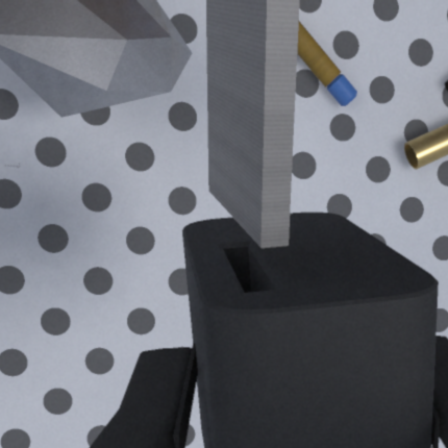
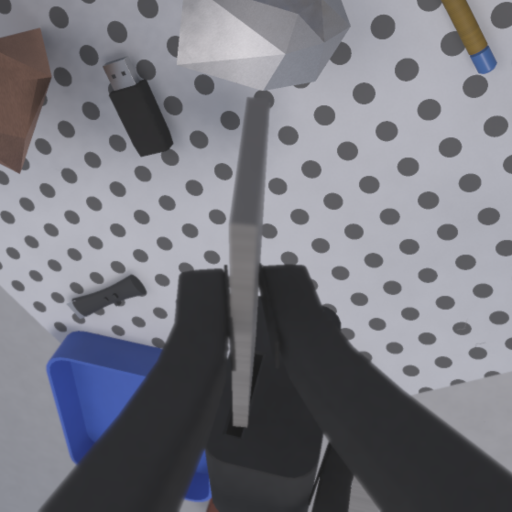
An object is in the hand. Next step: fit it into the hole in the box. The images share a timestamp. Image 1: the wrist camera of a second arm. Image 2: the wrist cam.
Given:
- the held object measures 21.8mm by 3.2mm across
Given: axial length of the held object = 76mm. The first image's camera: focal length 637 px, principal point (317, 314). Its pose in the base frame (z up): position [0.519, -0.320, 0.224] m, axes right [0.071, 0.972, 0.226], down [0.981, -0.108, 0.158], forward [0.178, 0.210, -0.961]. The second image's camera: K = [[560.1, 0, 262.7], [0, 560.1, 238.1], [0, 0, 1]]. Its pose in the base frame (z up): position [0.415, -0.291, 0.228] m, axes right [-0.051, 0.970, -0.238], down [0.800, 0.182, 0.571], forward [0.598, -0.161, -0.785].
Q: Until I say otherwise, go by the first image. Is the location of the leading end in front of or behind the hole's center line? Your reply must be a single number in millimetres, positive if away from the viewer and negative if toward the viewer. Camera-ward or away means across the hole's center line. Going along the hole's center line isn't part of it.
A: -0.2
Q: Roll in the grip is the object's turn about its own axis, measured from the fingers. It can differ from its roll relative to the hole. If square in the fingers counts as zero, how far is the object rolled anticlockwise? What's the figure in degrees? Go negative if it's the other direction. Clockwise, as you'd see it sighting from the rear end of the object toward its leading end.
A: -10
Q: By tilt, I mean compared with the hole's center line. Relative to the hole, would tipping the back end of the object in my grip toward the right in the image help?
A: No
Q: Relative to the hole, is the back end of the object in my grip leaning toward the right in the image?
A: Yes
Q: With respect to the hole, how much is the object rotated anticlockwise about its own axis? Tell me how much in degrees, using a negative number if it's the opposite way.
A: 9
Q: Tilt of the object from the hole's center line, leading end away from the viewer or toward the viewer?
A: away
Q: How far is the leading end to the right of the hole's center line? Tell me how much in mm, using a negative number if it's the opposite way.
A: 0.0
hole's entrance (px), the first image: (247, 263)
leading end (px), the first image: (244, 216)
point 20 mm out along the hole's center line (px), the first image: (236, 95)
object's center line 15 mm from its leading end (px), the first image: (245, 88)
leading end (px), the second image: (244, 379)
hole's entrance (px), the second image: (245, 391)
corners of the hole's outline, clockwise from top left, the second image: (249, 351), (263, 354), (240, 436), (225, 432)
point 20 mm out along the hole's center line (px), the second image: (244, 346)
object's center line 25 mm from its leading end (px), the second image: (246, 333)
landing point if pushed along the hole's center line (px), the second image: (245, 392)
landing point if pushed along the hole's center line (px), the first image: (247, 263)
